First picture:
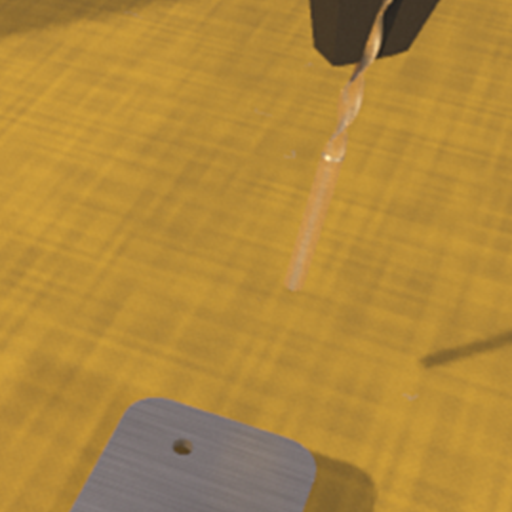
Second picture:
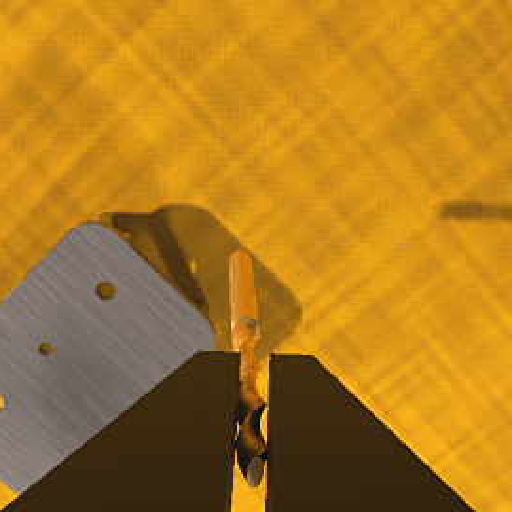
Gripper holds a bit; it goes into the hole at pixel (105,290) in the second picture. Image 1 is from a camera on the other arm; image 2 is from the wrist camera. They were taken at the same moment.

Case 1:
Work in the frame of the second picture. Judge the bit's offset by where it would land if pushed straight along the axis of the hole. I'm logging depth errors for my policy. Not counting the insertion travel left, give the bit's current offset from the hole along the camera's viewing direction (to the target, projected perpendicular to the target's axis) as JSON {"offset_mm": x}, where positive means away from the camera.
{"offset_mm": -22.8}

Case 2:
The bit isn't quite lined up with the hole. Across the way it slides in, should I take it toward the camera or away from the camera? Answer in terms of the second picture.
away

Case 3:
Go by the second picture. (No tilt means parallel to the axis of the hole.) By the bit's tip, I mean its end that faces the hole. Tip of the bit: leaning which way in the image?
Left

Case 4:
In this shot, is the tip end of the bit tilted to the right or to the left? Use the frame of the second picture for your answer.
It's tilted to the left.

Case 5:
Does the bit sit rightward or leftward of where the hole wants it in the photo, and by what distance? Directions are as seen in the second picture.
Rightward, 22.6 mm

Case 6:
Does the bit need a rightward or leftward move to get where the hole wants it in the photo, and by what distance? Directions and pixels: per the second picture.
Leftward, 22.6 mm

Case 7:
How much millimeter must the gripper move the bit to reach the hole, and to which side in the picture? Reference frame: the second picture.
22.6 mm to the left
